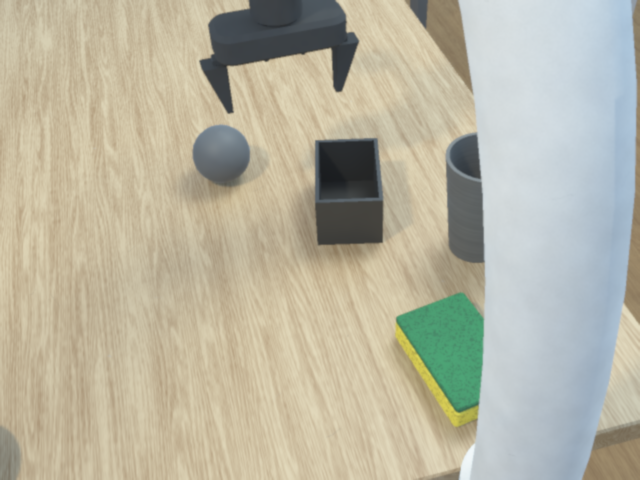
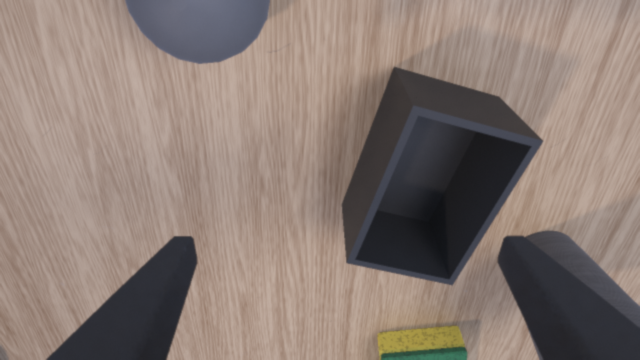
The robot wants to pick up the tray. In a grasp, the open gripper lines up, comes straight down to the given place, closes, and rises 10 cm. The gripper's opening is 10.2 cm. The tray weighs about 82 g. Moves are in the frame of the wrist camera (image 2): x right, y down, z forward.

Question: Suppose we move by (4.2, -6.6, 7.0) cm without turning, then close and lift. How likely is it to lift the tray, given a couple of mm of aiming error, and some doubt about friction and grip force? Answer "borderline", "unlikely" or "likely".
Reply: unlikely

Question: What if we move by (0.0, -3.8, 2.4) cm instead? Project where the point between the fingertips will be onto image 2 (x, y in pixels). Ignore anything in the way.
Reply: (344, 140)

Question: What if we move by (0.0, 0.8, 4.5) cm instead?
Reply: (341, 250)
